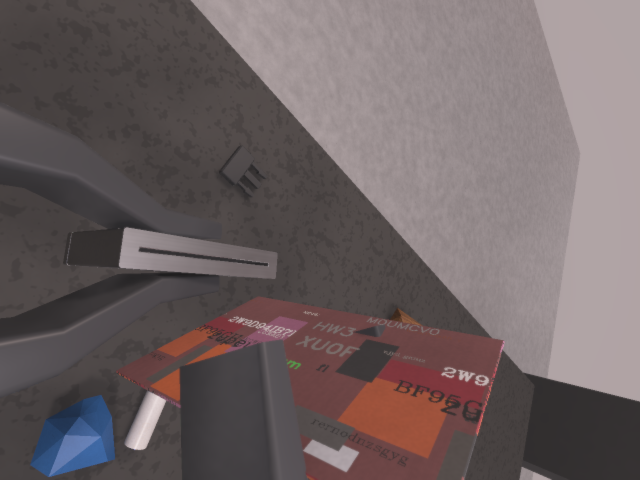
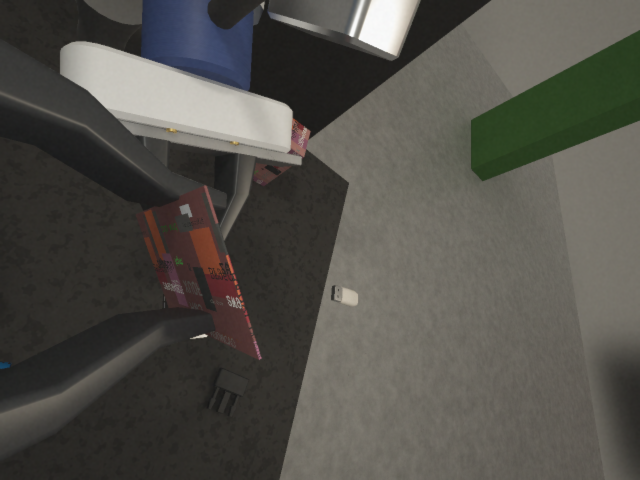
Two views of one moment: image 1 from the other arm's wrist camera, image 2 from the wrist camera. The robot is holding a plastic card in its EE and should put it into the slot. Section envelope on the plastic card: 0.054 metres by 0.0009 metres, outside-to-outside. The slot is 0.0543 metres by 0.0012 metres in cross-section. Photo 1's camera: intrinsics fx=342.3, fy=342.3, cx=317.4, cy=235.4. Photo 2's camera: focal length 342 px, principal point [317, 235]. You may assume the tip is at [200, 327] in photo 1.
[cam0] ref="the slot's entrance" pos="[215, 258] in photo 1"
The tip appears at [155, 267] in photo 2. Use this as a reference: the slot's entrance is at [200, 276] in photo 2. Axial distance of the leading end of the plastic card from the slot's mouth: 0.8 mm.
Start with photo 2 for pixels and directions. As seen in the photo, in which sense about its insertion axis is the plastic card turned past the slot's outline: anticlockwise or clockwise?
anticlockwise
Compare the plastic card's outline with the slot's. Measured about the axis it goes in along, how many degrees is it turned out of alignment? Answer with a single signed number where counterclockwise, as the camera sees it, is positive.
+22 degrees
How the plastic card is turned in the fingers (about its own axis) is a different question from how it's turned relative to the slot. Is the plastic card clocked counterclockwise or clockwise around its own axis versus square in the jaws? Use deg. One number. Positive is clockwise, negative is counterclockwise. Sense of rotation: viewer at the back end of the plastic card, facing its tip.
-22
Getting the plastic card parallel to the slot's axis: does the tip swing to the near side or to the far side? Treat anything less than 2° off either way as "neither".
Near side
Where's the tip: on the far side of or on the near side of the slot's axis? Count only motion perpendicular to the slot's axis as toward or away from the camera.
Near side
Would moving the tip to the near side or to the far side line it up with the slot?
Far side
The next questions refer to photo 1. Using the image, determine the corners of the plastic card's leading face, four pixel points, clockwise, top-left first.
[121, 367], [255, 297], [255, 299], [121, 370]
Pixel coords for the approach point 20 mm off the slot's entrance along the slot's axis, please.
[256, 259]
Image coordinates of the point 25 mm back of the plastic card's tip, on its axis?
[253, 343]
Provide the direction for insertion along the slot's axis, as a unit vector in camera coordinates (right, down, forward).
[-0.82, 0.03, 0.57]
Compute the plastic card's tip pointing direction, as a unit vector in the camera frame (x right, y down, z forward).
[-0.81, -0.02, 0.58]
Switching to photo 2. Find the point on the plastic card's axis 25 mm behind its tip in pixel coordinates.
[171, 269]
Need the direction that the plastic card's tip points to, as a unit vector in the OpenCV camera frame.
[-0.63, 0.04, 0.77]
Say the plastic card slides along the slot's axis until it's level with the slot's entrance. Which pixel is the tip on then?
[154, 267]
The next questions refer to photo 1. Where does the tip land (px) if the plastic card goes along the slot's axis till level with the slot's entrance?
[198, 327]
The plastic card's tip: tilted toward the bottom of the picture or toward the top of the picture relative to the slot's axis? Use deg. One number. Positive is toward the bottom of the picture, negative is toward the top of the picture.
-3
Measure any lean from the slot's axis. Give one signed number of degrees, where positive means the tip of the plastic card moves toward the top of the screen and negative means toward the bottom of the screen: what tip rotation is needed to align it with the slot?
-3
